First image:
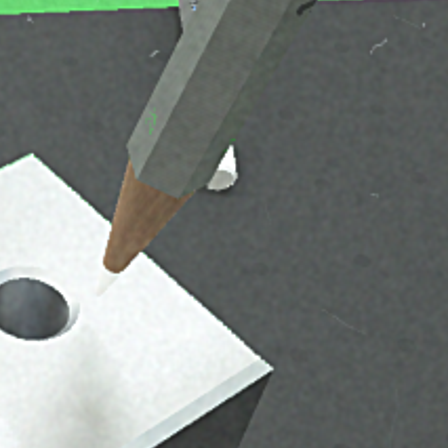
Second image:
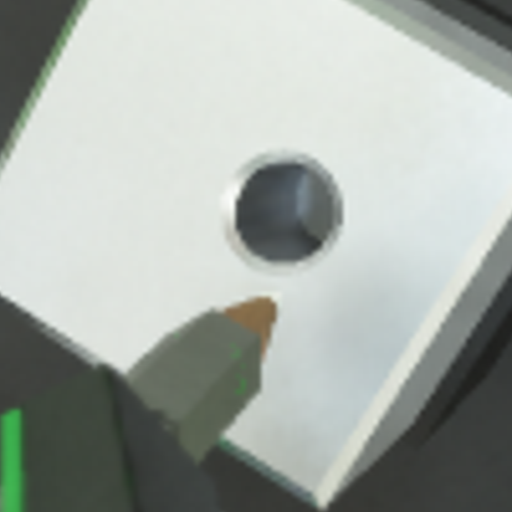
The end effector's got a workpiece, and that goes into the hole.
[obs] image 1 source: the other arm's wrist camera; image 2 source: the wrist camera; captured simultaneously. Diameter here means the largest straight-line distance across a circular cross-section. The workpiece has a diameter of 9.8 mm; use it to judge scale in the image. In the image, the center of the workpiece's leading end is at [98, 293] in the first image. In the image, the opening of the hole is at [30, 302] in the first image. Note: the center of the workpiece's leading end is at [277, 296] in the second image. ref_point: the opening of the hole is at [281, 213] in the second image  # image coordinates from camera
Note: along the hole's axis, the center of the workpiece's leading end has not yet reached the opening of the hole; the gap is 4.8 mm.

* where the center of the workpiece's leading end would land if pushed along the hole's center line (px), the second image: [288, 291]
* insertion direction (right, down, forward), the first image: [-0.09, 0.64, 0.76]
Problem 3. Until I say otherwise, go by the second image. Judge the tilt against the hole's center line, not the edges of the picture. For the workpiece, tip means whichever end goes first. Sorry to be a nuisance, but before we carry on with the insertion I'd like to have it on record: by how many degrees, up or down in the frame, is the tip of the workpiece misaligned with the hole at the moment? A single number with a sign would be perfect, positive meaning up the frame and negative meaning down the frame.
+9°
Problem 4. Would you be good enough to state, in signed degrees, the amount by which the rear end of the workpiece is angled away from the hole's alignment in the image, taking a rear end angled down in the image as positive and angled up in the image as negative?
+9°
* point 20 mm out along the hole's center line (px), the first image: [55, 186]
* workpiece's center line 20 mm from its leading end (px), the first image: [156, 184]
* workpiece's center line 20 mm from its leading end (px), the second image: [224, 351]
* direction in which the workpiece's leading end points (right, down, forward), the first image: [-0.22, 0.58, 0.79]
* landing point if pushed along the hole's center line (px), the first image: [91, 318]
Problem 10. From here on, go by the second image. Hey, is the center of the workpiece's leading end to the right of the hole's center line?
yes
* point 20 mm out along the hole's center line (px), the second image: [231, 225]
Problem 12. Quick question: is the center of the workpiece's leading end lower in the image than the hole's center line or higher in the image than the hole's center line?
lower
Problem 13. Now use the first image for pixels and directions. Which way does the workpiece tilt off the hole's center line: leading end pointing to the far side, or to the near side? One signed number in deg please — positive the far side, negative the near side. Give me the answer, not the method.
2
